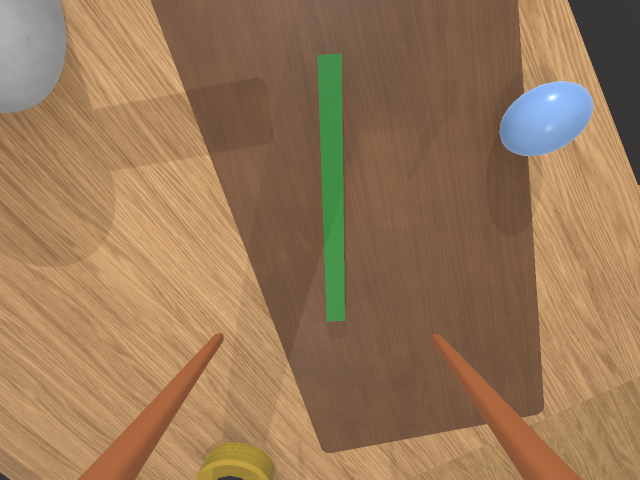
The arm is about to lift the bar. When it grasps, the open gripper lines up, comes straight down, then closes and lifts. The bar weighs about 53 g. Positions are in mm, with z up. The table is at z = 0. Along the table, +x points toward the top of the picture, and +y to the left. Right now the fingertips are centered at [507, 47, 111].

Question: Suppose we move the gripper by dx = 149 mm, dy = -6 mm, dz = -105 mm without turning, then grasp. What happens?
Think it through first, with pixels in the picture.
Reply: Open fingertips: [273, 72] and [397, 68]
Their height above the table: 6 mm
Way in: clear.
The fingers overlap it by 11 mm from their tips.
Width at the pads: 16 mm
Once gripped, the pads press on it head-on.
Weight: about 53 g
Center of mass: [332, 205], 100 mm horizontally from the middle of where it's gripped
The pads can hold that.
Answer: It's held firmly, and lifts cleanly.

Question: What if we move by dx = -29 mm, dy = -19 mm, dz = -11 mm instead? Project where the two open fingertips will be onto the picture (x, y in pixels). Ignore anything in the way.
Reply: [273, 370] and [450, 372]

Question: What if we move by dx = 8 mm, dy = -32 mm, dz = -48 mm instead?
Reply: [303, 278] and [448, 278]
